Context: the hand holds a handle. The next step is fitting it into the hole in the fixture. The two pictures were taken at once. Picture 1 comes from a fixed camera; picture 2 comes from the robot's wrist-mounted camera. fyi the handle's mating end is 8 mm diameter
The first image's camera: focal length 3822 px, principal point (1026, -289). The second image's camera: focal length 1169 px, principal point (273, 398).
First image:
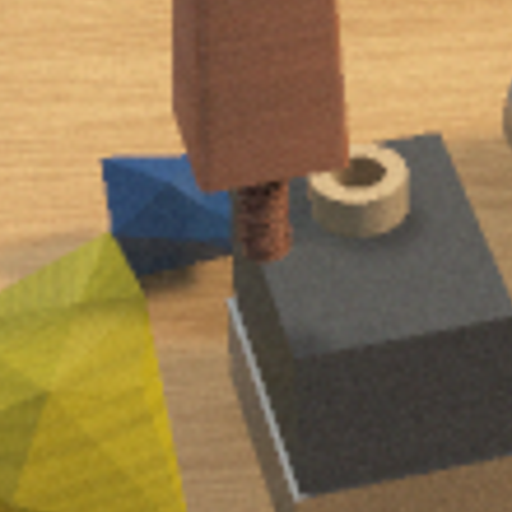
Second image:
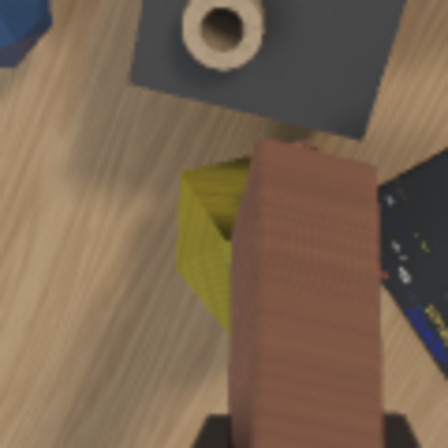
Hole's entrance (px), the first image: (358, 172)
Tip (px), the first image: (265, 248)
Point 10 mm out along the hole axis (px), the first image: (357, 124)
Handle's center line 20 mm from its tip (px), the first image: (261, 147)
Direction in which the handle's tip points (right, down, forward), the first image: [-0.07, 0.86, 0.51]
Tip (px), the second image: (302, 157)
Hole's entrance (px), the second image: (222, 29)
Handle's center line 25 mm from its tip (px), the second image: (302, 214)
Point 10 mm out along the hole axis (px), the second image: (219, 47)
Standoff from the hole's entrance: 5.2 mm
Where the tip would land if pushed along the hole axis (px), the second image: (302, 147)
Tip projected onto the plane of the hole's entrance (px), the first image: (266, 274)
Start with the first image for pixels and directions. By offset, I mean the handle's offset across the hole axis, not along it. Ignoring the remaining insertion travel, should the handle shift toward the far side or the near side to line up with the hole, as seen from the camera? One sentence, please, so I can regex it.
It should shift toward the far side.
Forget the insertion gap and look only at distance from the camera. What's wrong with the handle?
Too close to the camera.
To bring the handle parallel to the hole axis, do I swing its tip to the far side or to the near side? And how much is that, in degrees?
0°
